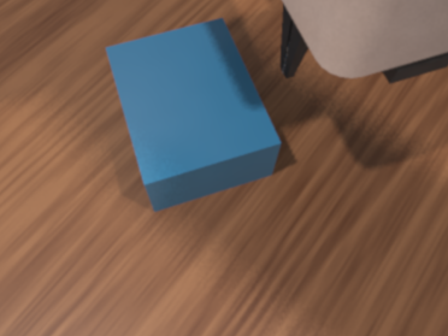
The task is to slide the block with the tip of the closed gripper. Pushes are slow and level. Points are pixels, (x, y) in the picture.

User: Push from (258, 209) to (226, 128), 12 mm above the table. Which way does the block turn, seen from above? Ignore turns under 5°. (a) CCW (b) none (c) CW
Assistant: a
